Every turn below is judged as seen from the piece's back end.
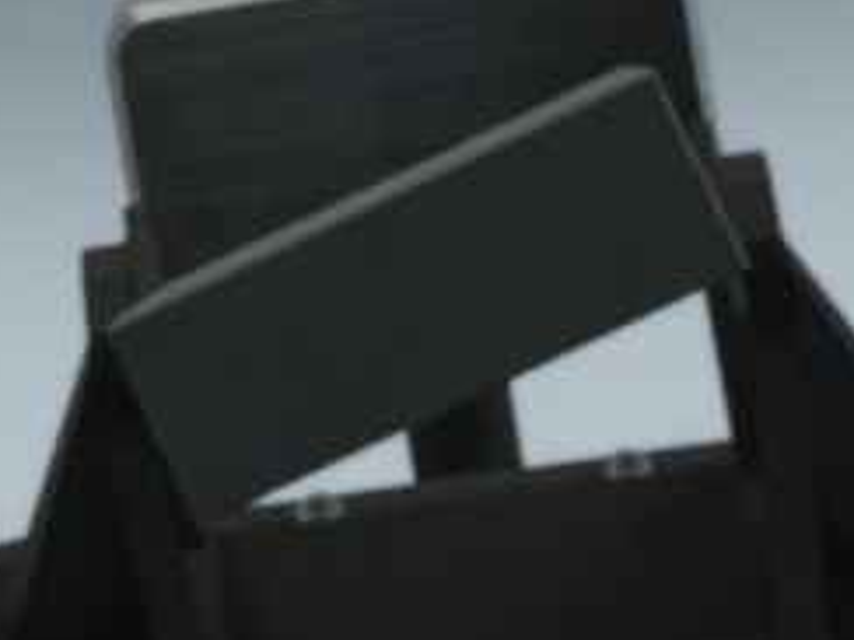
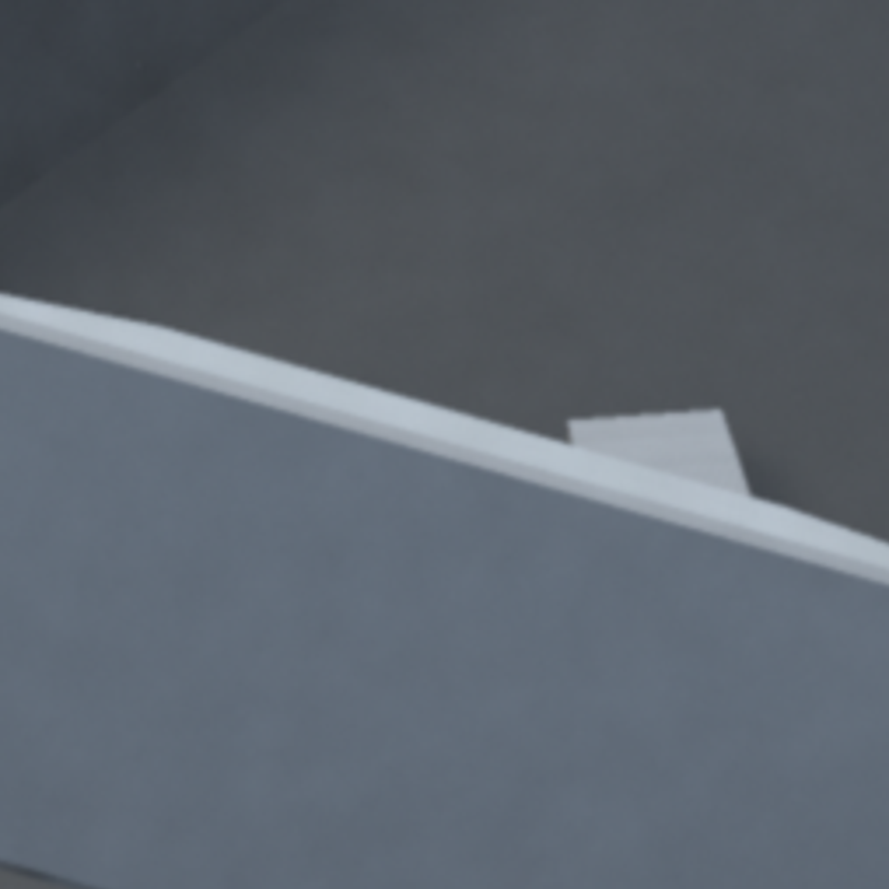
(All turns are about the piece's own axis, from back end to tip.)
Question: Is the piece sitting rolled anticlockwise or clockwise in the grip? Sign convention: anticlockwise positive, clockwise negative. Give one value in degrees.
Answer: -17
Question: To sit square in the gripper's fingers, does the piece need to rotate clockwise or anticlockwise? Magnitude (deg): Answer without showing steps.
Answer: 17° anticlockwise
